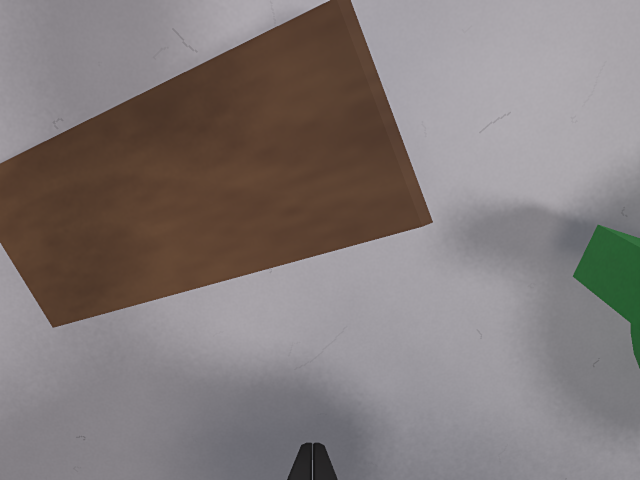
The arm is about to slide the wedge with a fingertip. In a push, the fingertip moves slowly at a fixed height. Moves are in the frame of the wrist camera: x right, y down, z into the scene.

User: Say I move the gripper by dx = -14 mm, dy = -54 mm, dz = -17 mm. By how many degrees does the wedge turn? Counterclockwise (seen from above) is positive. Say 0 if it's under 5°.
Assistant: 0
